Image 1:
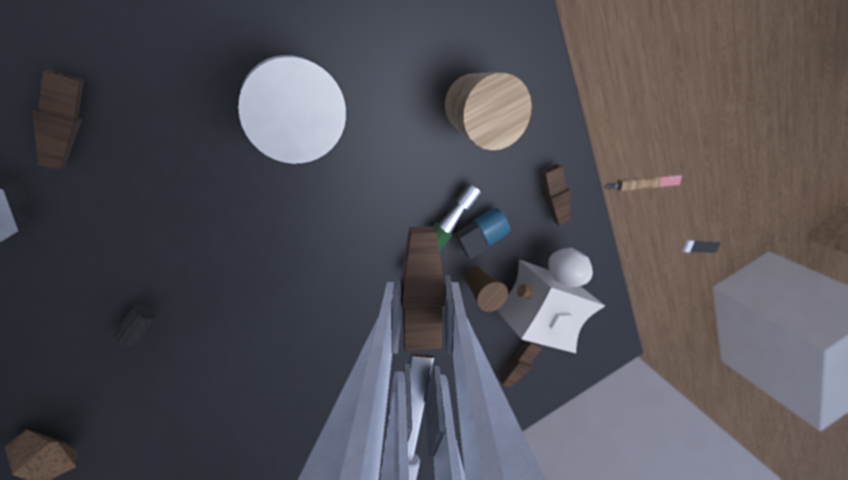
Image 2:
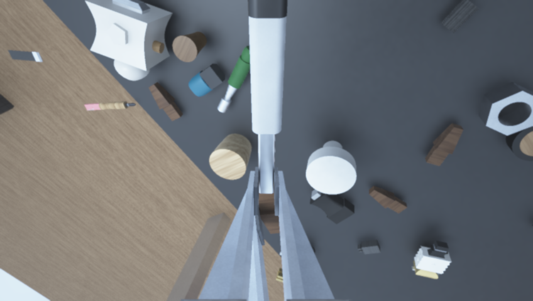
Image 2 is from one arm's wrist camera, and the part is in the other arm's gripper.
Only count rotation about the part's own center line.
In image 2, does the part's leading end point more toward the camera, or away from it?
Toward

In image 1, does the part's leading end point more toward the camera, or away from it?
Away
